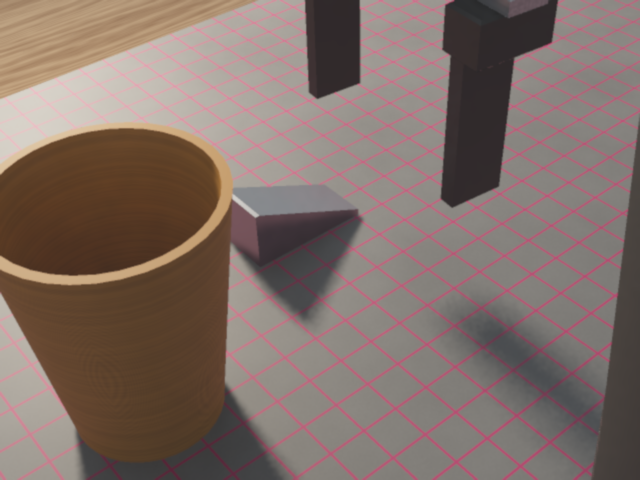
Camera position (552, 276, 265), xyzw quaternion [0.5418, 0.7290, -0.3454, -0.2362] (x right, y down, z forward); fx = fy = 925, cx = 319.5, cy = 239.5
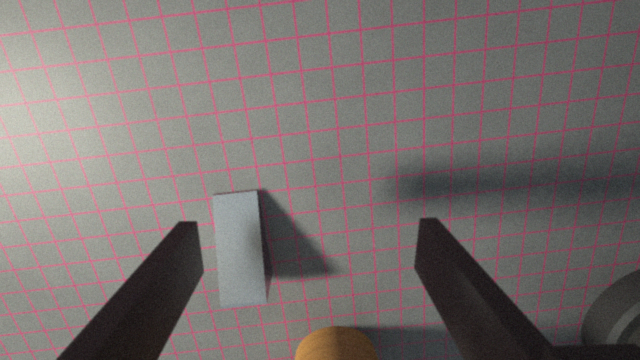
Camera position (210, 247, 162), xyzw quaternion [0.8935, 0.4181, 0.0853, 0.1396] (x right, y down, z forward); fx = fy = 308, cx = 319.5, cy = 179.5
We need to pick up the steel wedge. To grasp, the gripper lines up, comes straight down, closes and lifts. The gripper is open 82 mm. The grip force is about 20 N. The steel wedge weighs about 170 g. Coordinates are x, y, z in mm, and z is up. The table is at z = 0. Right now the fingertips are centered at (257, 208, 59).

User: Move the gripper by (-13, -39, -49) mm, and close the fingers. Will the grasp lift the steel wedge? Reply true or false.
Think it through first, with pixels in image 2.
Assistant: Open fingertips: (161, 223) and (314, 221)
Their height above the table: 10 mm
Way in: clear.
The fingers overlap it by 5 mm from their tips.
Width at the pads: 24 mm
Once gripped, the pads press on it about 10° from head-on.
Weight: about 170 g
Center of mass: (243, 254), 14 mm horizontally from the middle of where it's gripped
The pads can hold that.
Answer: true

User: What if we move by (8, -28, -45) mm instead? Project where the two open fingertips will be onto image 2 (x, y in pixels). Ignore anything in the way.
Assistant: (203, 241) and (354, 239)

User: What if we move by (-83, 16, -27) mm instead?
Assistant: (90, 37) and (308, 39)
